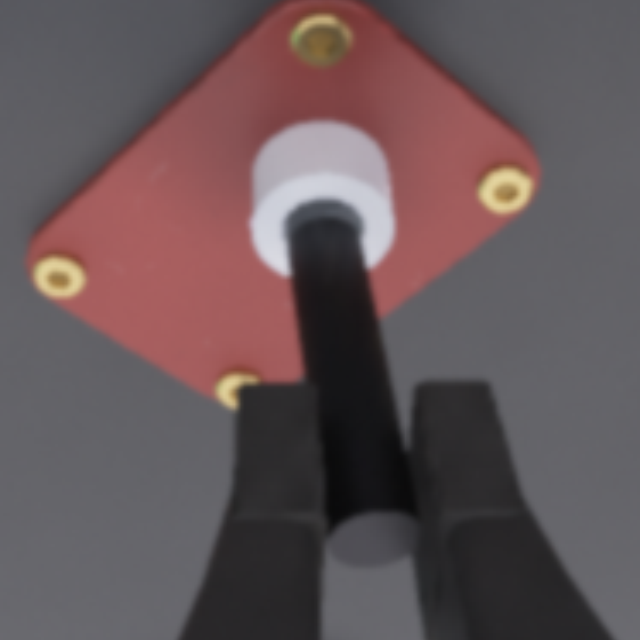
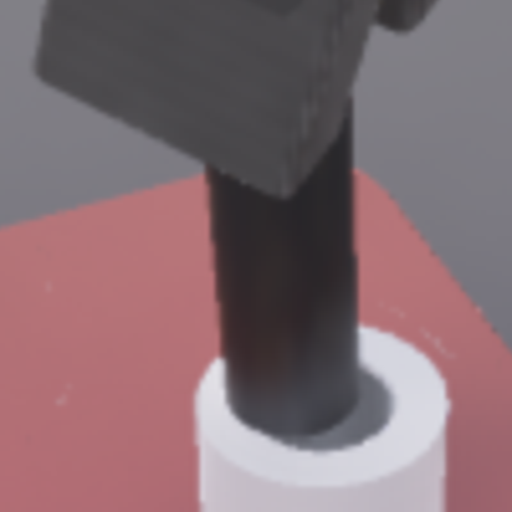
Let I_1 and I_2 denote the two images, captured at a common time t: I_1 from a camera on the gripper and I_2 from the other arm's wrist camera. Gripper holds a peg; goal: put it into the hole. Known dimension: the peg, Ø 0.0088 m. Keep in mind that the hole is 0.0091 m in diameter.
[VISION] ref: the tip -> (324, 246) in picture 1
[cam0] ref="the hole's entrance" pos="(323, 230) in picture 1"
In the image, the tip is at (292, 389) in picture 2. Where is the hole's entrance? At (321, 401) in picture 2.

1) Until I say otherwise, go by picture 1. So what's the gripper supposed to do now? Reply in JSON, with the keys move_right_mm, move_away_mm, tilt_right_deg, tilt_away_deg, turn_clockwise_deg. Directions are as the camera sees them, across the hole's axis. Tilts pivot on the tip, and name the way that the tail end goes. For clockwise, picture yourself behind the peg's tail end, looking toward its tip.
{"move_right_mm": 0.0, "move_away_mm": -2.0, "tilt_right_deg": -5, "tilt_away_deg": 0, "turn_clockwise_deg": 0}
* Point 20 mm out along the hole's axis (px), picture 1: (330, 358)
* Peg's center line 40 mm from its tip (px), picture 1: (374, 532)
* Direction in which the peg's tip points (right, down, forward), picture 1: [-0.07, -0.56, 0.83]
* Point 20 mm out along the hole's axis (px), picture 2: (321, 144)
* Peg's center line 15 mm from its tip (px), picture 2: (282, 211)
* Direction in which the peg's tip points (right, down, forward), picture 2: [0.05, 0.65, 0.76]
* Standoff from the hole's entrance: 1 mm
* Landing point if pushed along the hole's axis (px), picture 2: (292, 395)
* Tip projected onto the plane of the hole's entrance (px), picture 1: (323, 243)
